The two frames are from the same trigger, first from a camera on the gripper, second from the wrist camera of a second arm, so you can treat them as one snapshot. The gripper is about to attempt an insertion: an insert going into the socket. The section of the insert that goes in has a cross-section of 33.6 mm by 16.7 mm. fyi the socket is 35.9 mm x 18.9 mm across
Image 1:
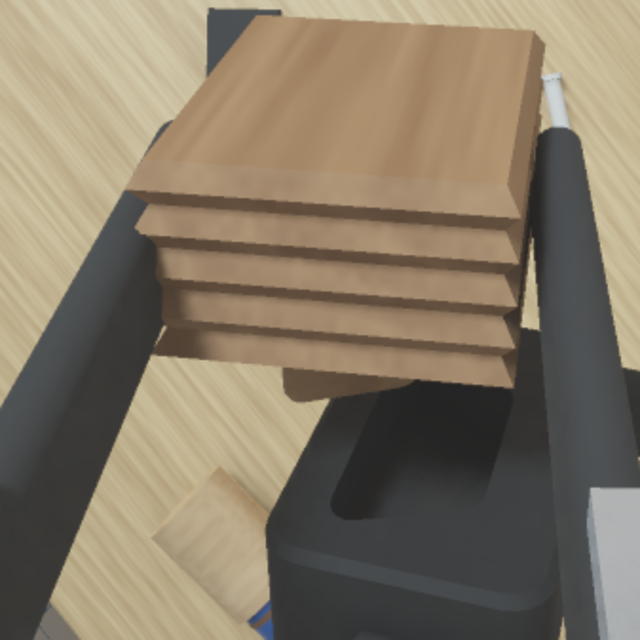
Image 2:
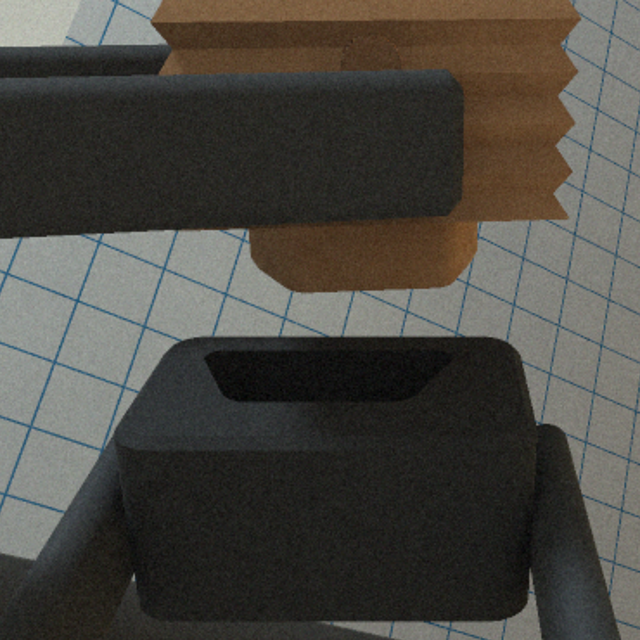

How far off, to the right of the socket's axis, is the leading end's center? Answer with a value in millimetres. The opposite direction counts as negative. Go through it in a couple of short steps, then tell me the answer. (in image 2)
Leading end at [368, 274], socket at [324, 374]
Gap along the axis ≈ 11.0 mm
Pushed straight in, it lands at [370, 346]
Its miss has a component of 46.7 px to the right
Scale that way ≈ 7.01 px/mm
Offset = 46.7 / 7.01 = 6.7 mm
Answer: 6.7
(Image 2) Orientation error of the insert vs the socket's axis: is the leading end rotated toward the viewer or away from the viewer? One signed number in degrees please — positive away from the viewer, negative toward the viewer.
-1
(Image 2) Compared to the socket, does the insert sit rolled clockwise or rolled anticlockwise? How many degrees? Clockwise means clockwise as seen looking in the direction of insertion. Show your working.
Across its leading end, its midline runs from [258, 278] to [476, 270]
Matched to the socket, that would run from [259, 275] to [477, 274]
So it's rolled about 7° anticlockwise
Answer: anticlockwise, 7 degrees
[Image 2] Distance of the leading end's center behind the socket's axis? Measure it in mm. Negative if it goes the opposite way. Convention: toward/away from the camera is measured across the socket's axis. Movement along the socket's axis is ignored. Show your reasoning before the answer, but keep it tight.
Image 2: leading end at [368, 274], socket at [324, 374]
Image 1: leading end at [371, 330], socket at [432, 432]
Let g be the gap along the axis, d the offset away from image 2's camera, and s the offset to the right in image 2
s ≈ 6.7 mm
In image 2 it looks 14.0 mm out along the axis: 0.92 g + 0.38 d - 0.01 s = 14.0
In image 1 it looks -9.0 mm across the axis (right is positive): -0.99 d + 0.15 s = -9.0
Solving: g = 11.1 mm, d = 10.1 mm
Answer: 10.1
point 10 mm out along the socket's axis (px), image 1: [434, 375]
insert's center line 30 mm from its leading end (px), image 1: [364, 138]
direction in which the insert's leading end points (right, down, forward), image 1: [-0.01, 0.88, 0.48]
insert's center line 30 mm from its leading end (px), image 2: [361, 50]
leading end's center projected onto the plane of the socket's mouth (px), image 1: [371, 391]
